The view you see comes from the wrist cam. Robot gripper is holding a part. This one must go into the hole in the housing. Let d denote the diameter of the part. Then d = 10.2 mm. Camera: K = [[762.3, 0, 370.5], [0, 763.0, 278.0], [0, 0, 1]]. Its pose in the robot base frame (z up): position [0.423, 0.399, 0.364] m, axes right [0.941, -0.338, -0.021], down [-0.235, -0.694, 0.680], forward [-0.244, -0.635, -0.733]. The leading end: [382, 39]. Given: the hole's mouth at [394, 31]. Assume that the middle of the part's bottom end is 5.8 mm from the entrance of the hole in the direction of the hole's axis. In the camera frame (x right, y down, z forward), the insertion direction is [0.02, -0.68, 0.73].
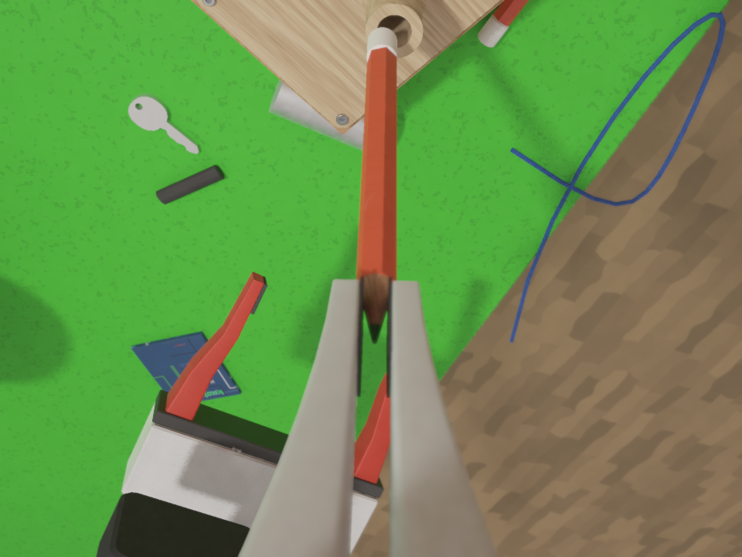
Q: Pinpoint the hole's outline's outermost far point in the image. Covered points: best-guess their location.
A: [393, 48]
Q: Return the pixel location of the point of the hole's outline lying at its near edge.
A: [394, 14]
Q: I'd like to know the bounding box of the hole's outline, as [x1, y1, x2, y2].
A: [376, 15, 411, 48]
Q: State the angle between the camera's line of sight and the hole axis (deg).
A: 25°
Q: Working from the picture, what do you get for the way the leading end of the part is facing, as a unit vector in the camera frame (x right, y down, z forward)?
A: [0.02, -0.72, 0.69]
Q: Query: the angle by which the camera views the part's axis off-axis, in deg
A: 29°
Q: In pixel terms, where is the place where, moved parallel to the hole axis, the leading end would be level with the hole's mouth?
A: [382, 32]
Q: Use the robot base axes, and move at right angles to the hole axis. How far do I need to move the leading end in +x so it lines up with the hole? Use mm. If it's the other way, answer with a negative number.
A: 3.9
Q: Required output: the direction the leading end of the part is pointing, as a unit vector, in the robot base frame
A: [0.02, 0.06, -1.00]
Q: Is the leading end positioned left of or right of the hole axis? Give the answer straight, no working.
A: left
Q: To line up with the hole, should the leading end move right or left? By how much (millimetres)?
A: right, 4.1 mm
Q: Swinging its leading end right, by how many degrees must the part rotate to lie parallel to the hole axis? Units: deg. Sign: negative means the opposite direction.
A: 0
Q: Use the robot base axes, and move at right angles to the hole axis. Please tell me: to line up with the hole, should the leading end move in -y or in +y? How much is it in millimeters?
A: -y, 1.2 mm
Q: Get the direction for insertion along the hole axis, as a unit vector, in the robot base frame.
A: [0.00, 0.00, -1.00]
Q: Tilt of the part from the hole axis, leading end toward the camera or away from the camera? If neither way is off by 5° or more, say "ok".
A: ok
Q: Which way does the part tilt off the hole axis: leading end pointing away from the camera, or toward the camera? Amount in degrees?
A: toward, 3°
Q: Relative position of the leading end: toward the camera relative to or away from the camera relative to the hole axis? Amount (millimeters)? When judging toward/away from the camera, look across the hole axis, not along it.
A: away, 0.1 mm
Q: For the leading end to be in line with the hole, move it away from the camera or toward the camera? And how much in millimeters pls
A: toward, 0.1 mm
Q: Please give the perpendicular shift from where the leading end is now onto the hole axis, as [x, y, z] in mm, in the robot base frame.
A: [3.9, -1.2, 0.0]
